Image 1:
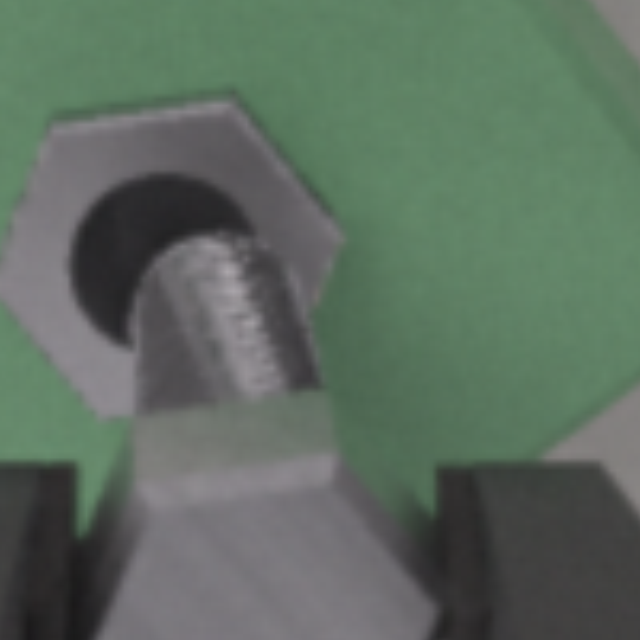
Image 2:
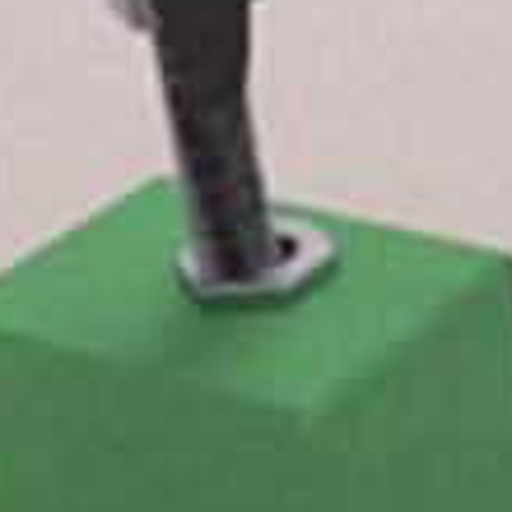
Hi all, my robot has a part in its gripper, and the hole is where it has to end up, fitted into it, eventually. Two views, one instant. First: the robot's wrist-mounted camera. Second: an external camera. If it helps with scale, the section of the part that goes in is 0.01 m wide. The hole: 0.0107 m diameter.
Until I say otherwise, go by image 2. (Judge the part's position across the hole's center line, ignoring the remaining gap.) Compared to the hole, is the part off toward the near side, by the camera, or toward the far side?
Toward the near side, 3.4 mm.

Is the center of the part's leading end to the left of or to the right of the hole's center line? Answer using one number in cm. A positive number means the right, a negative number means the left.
-0.22

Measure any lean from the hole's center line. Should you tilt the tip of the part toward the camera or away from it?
toward

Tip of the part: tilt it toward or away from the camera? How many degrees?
Toward, 2°
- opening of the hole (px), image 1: (165, 266)
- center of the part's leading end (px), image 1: (219, 314)
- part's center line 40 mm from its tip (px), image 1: (258, 602)
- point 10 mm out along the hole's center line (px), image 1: (163, 319)
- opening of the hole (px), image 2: (255, 252)
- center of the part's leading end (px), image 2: (238, 265)
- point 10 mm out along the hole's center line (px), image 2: (243, 177)
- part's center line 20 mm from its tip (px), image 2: (209, 116)
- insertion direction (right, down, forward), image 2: [0.09, 0.91, 0.41]
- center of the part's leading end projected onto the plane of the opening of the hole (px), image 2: (238, 268)
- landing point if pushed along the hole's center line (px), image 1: (219, 312)
